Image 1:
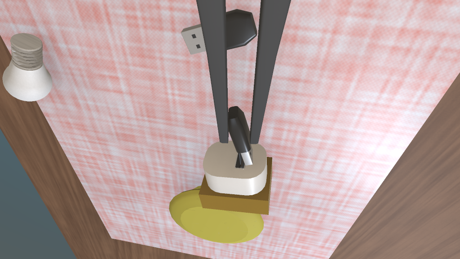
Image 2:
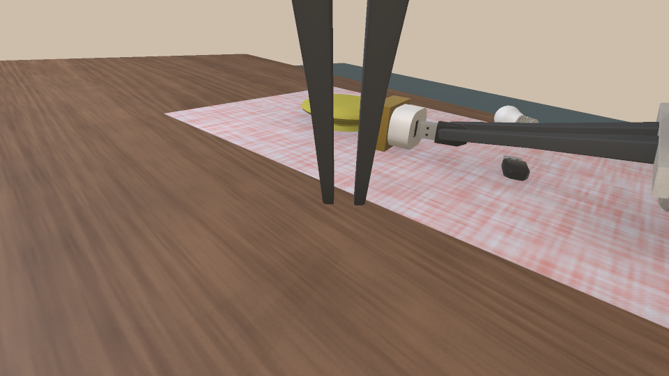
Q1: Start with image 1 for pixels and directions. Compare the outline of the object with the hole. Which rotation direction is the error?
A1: Counterclockwise
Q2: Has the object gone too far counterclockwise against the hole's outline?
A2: Yes
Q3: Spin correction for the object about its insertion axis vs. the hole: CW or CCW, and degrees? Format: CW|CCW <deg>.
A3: CW 8
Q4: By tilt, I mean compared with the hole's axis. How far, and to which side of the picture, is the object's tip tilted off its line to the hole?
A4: 10° to the right
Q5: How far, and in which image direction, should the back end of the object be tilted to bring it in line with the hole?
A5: 10° to the right
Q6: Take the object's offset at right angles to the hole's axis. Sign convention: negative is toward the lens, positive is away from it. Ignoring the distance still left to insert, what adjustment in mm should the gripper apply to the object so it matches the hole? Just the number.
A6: 3.0
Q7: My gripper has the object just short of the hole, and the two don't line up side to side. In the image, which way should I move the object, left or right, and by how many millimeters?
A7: Left, 4.9 mm
